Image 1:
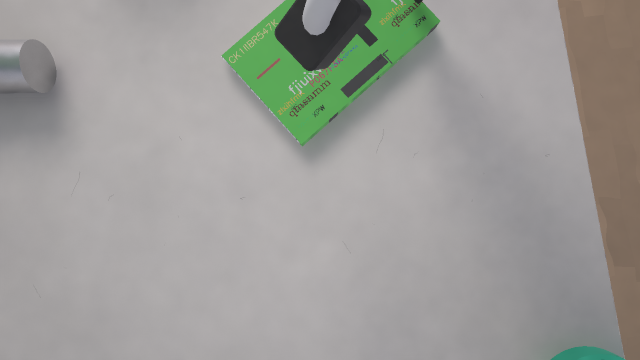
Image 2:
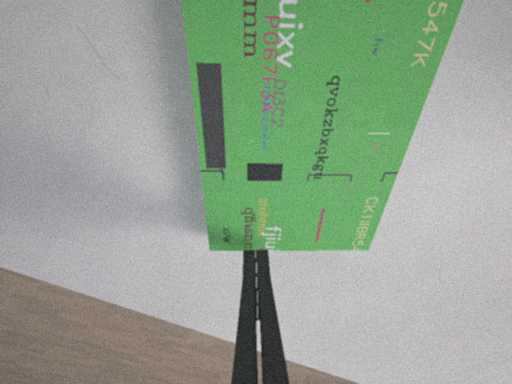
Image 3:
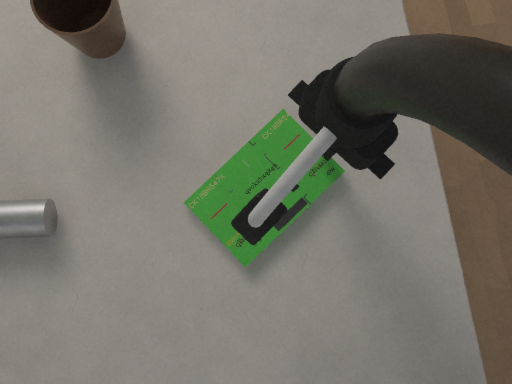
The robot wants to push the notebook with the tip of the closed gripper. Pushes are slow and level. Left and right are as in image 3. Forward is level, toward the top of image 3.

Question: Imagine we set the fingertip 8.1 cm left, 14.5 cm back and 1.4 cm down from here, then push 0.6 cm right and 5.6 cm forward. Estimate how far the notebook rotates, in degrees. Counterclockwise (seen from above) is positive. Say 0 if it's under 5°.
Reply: -11
